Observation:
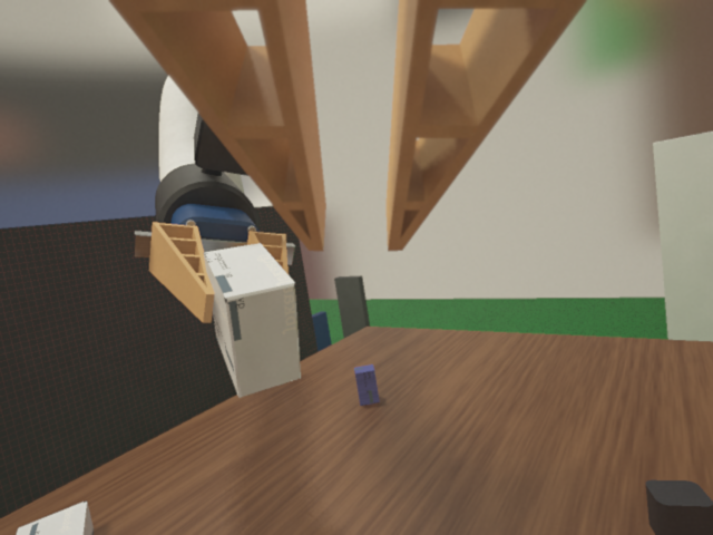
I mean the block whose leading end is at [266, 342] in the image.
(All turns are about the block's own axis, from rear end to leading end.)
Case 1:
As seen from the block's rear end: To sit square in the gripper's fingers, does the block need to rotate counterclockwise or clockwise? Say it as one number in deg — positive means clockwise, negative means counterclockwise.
-14
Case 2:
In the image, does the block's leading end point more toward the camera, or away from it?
Toward
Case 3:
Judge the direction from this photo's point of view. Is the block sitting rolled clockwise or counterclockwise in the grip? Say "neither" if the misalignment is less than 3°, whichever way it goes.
Counterclockwise
